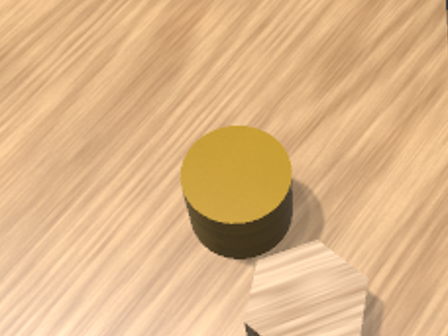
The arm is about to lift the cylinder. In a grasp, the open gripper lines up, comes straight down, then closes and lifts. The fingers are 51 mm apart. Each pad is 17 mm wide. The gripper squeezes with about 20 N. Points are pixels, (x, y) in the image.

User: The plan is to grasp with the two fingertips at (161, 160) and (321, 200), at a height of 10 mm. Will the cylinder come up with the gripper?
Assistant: Yes
